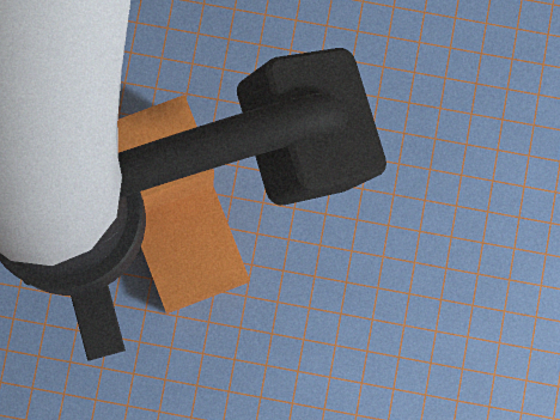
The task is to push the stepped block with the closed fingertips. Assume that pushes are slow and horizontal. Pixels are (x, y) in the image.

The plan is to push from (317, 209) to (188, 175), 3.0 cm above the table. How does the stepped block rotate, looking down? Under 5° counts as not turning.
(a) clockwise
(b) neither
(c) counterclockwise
c
